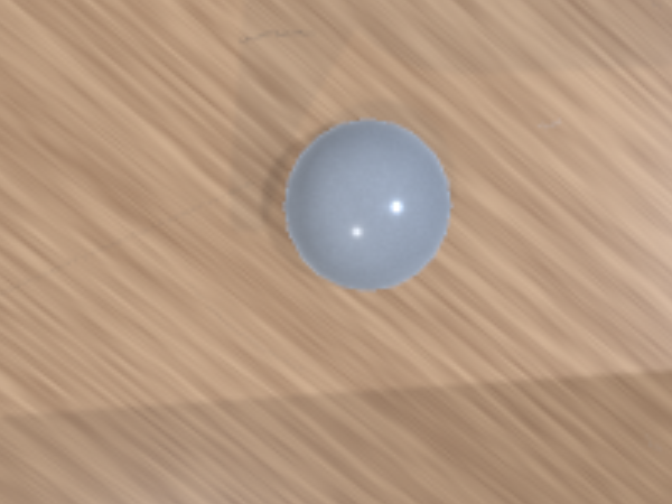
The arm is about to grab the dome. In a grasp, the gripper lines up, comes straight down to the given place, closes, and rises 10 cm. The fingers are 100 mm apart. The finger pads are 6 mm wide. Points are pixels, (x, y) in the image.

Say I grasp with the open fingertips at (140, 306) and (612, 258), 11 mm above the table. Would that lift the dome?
No
